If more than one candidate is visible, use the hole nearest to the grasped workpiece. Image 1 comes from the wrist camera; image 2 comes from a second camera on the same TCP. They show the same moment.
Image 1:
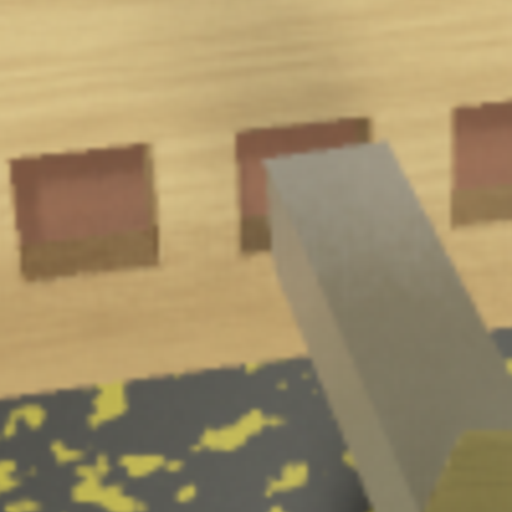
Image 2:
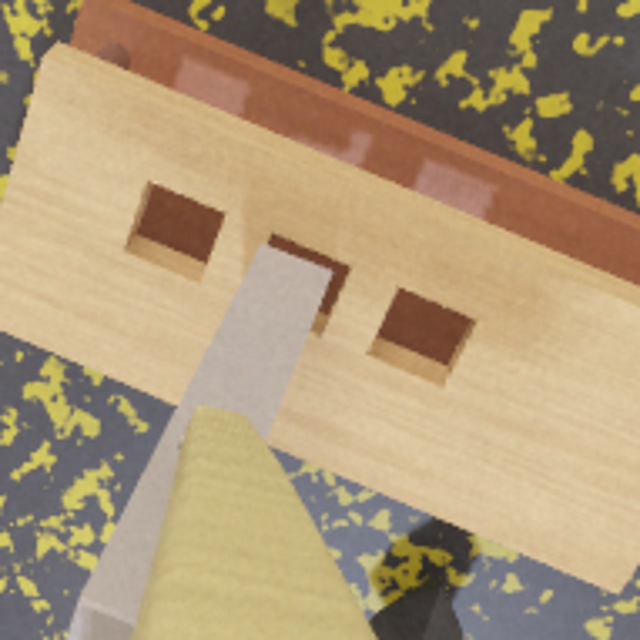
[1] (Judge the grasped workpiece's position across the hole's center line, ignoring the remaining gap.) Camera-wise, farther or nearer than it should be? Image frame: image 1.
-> Farther
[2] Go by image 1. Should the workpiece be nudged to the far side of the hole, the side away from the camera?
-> No
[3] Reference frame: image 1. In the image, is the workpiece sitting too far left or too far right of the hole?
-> Right
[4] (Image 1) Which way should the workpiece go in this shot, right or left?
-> It should go left.
